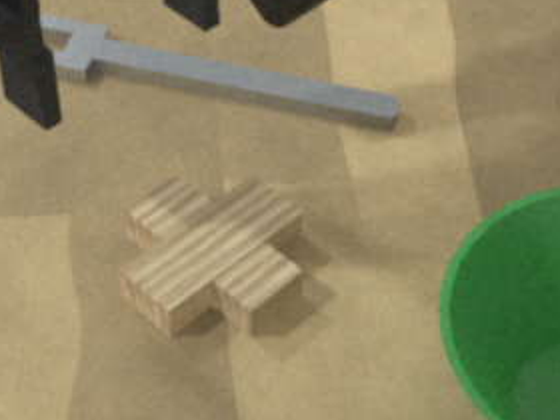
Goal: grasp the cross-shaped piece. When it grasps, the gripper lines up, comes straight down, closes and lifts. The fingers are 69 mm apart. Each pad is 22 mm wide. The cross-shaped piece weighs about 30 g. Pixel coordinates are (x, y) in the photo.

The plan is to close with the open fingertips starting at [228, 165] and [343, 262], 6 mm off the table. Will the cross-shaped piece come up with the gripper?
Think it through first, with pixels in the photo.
Way in: clear.
The fingers overlap it by 10 mm from their tips.
Width at the pads: 27 mm
Once gripped, the pads press on it head-on.
Weight: about 30 g
Center of mass: [212, 253], 33 mm horizontally from the middle of where it's gripped
The pads can hold that.
Answer: Yes.
